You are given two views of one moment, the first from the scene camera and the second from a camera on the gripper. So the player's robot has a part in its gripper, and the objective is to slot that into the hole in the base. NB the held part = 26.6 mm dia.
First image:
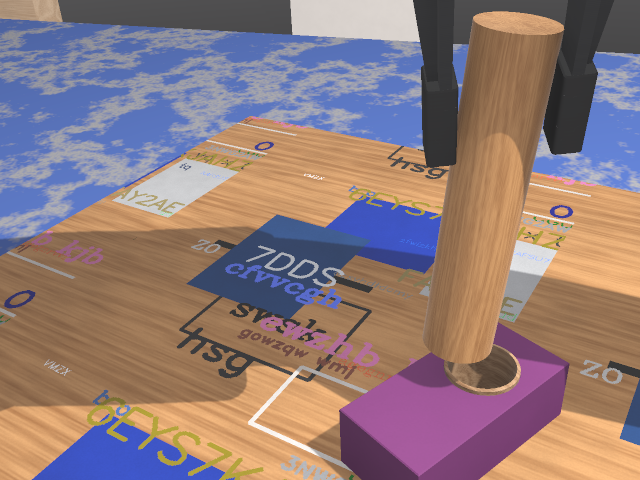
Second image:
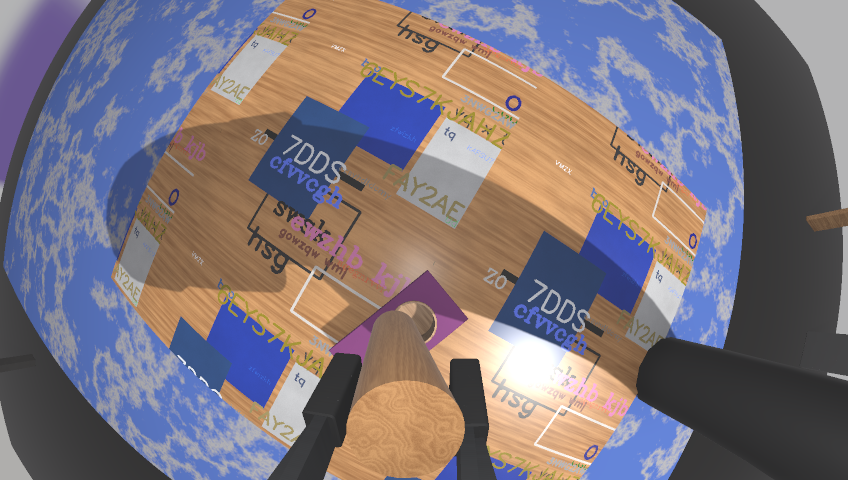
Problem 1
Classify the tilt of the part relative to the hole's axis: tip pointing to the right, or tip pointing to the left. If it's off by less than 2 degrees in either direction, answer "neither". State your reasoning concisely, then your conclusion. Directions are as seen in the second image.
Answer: Tip at (394, 332)
50 mm back along its center line: (396, 353)
If it were straight, that would be at (386, 353)
The difference has a component of 10.4 px to the right
At about 2.27 px/mm, that's 10.4 / 2.27 = 4.6 mm
Its back end leans asin(4.6 / 50) = 5° that way, so its tip points to the left
Answer: Left
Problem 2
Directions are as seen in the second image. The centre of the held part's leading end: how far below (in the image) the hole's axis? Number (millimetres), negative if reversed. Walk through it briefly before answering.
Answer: Tip at (394, 332), hole at (413, 324)
Gap along the axis ≈ 14.9 mm
Pushed straight in, it lands at (396, 327)
Its miss has a component of 3.8 px toward the bottom of the picture
Scale that way ≈ 1.52 px/mm
Offset = 3.8 / 1.52 = 2.5 mm
Answer: +2.5
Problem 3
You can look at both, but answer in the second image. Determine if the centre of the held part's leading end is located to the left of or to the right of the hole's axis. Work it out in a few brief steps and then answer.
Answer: Tip at (394, 332), hole at (413, 324)
Gap along the axis ≈ 14.9 mm
Pushed straight in, it lands at (396, 327)
Its miss has a component of 17.5 px to the left
Scale that way ≈ 1.56 px/mm
Offset = 17.5 / 1.56 = 11.2 mm
Answer: Left
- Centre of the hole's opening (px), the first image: (482, 365)
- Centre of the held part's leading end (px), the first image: (457, 340)
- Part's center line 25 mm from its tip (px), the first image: (467, 287)
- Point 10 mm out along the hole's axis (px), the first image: (484, 345)
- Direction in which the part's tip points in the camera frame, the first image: [-0.05, 0.85, 0.52]
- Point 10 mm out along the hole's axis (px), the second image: (413, 326)
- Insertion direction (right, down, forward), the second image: [-0.02, 0.10, 0.99]
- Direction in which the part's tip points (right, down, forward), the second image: [-0.11, 0.10, 0.99]
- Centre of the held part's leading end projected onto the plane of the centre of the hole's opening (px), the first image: (454, 370)
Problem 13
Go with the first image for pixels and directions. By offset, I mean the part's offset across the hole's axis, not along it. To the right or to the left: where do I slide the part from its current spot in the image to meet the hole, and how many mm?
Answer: To the right, 10.4 mm
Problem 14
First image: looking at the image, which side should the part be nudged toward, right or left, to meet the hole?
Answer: right
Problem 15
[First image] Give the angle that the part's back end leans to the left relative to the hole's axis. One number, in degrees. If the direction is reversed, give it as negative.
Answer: -5
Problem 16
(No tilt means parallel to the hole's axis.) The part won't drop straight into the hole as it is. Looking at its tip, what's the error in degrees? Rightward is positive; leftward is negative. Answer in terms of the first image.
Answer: -5°
